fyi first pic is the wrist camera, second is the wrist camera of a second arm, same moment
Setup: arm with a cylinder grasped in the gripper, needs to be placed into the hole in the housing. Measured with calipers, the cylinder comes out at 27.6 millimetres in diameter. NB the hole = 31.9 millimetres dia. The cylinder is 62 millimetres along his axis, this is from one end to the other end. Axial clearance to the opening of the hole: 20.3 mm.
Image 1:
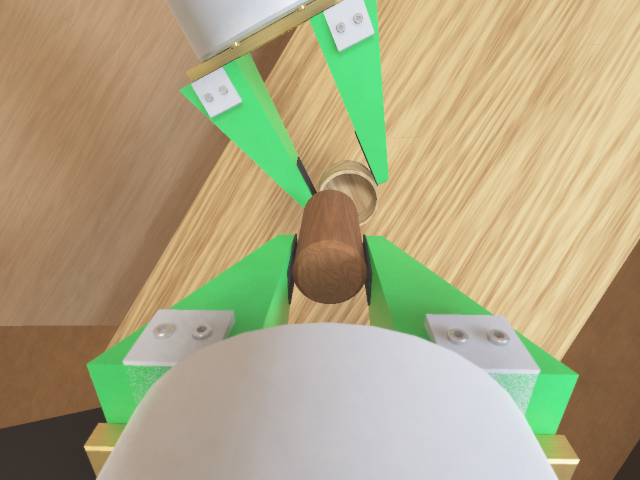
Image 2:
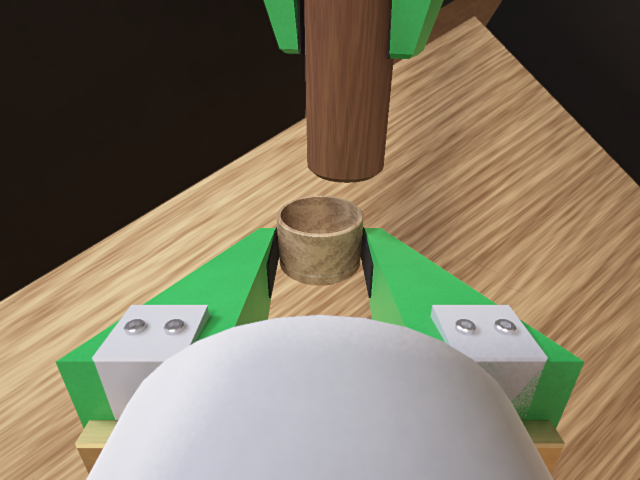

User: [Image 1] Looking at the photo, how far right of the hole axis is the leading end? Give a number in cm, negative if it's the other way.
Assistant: -1.0
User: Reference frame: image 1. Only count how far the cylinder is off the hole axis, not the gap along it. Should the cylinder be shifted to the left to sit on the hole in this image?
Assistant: No
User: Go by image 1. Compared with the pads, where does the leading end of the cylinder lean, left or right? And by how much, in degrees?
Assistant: 0°
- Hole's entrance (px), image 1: (348, 200)
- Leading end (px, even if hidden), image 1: (330, 213)
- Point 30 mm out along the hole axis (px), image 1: (350, 221)
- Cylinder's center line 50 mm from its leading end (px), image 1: (329, 260)
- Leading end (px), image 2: (345, 170)
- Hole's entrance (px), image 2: (319, 213)
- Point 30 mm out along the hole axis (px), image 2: (319, 140)
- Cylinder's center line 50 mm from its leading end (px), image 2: (351, 10)
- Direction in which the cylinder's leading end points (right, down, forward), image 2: [0.00, 0.85, 0.53]
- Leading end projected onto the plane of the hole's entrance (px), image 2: (343, 218)
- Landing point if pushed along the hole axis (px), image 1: (330, 200)
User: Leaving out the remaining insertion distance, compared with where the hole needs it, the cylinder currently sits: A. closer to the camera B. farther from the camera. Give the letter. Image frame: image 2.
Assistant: A
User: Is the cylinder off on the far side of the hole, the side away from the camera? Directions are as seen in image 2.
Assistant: No
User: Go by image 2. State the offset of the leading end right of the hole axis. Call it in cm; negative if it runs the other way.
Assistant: 0.9
